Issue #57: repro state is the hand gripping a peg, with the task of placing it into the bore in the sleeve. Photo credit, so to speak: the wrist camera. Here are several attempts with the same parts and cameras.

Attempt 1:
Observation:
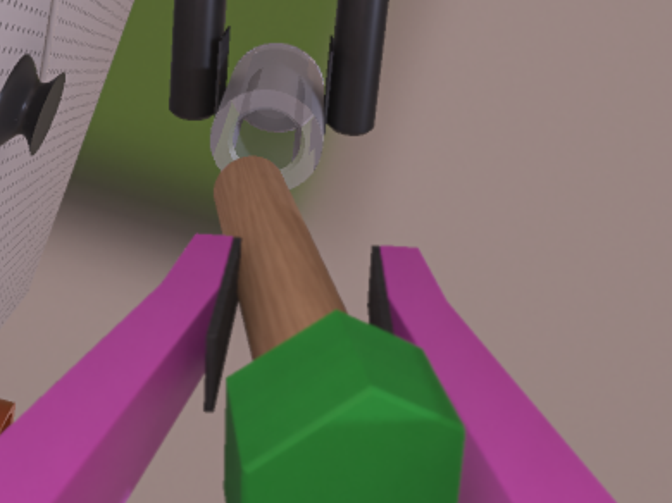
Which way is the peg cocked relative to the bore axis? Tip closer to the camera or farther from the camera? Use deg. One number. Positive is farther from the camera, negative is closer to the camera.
7

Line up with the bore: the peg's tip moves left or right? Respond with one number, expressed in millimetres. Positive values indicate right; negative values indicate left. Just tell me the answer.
1.5

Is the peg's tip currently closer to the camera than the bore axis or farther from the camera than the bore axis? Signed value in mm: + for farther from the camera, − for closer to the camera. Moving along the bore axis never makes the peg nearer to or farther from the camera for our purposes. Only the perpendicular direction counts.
2.9

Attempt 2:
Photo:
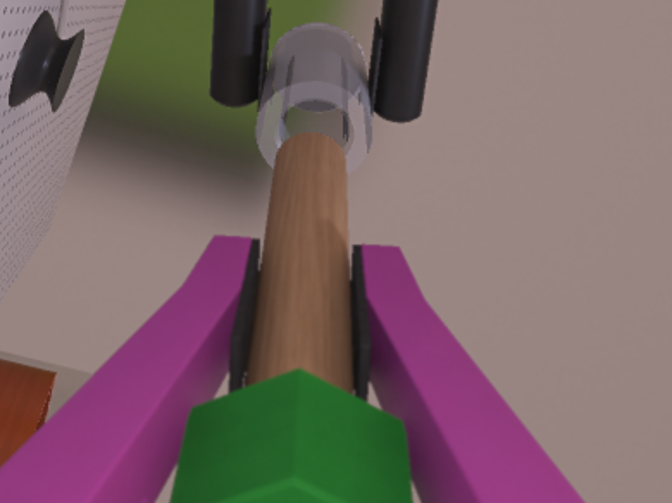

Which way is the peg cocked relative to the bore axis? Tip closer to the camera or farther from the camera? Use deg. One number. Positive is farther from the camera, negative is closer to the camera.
0

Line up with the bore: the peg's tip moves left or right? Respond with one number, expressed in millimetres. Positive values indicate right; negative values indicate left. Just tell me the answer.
0.4

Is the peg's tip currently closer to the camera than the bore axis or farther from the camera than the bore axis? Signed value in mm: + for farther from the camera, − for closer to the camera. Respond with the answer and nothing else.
0.1

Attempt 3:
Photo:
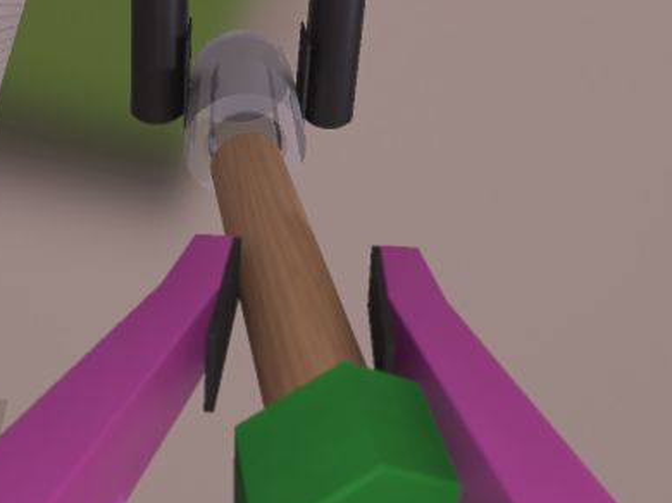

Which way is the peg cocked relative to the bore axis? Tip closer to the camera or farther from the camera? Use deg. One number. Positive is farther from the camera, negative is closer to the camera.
-1

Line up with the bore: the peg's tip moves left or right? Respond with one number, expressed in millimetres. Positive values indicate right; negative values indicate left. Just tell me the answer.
0.0

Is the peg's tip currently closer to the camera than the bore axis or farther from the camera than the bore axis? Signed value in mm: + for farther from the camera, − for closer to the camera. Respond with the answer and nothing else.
0.2

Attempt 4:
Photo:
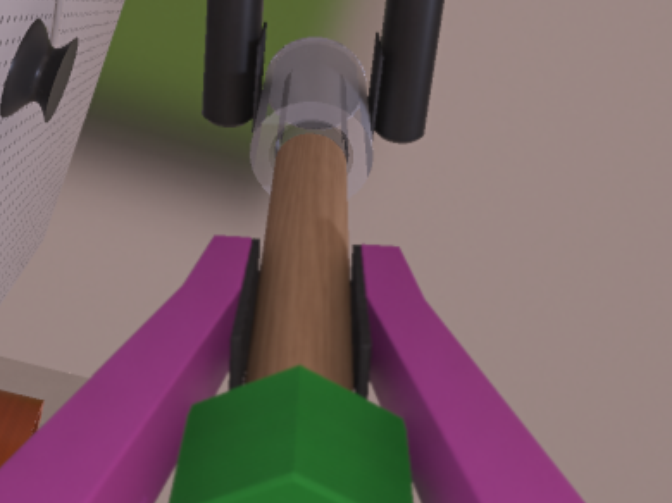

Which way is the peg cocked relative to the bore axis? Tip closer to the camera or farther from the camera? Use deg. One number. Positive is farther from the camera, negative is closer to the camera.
0

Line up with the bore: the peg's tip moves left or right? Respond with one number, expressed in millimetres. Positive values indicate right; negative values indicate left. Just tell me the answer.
0.0

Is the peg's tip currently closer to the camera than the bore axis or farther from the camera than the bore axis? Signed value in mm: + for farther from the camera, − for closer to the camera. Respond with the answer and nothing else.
0.1
